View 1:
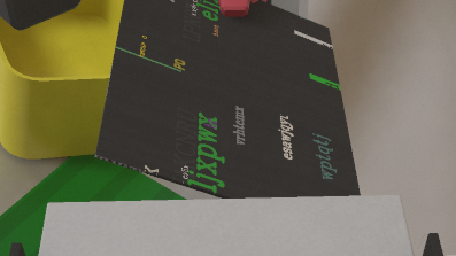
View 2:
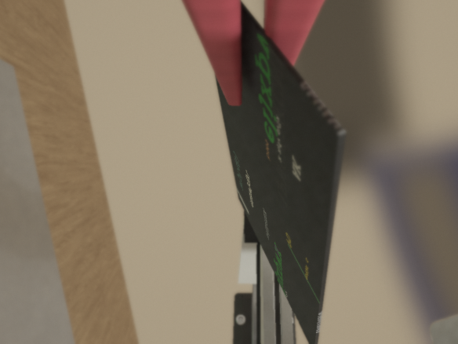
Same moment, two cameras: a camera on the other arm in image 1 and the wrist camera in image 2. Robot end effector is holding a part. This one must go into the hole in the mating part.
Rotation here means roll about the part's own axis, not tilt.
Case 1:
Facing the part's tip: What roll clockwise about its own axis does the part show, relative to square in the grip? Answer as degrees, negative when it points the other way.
23
